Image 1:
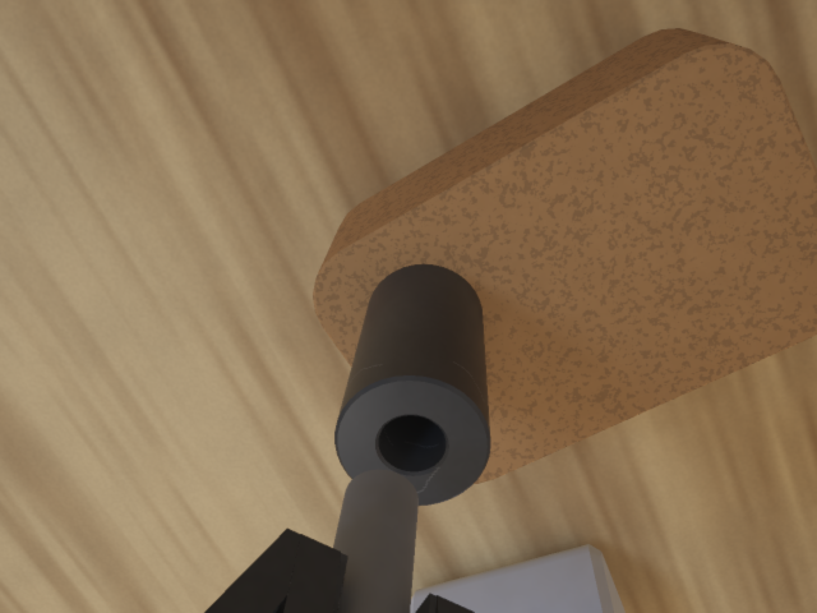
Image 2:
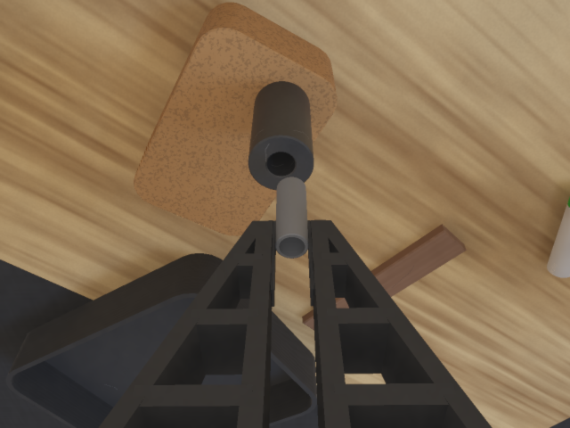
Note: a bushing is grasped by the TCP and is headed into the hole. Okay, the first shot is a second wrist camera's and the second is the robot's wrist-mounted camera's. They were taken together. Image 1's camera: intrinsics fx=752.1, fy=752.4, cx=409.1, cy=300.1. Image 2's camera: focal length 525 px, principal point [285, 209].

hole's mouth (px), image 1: [411, 445]
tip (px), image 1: [381, 500]
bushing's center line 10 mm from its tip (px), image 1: [369, 579]
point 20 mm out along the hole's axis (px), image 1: [397, 586]
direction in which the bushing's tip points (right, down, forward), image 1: [0.06, -0.41, 0.91]
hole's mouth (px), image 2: [281, 164]
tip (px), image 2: [291, 189]
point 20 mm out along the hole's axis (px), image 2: [280, 213]
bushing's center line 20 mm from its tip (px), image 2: [291, 244]
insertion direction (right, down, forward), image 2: [0.00, -0.62, 0.79]
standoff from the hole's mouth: 10.6 mm
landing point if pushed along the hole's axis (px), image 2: [291, 164]
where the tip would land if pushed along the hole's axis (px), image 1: [390, 435]
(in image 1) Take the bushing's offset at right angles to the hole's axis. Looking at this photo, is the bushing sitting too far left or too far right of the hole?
It's sitting too far left.
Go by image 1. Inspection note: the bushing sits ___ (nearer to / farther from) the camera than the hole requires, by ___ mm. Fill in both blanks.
Nearer to, 1.0 mm
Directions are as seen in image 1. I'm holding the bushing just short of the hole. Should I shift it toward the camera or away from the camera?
I should shift it away from the camera.
